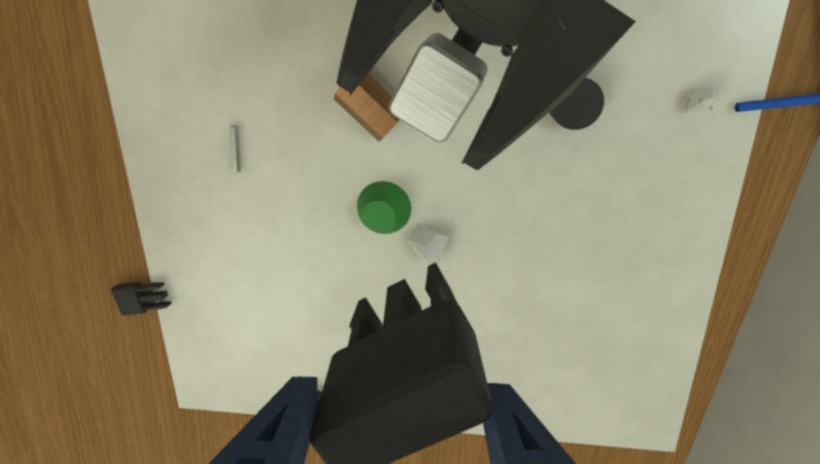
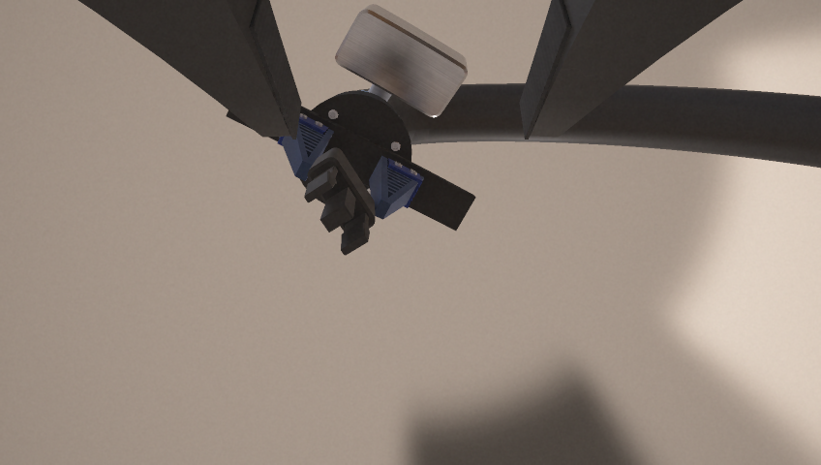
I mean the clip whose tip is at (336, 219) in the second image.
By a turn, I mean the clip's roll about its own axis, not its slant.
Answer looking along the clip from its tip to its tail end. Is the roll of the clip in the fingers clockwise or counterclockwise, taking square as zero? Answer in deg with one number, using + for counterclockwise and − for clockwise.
-31
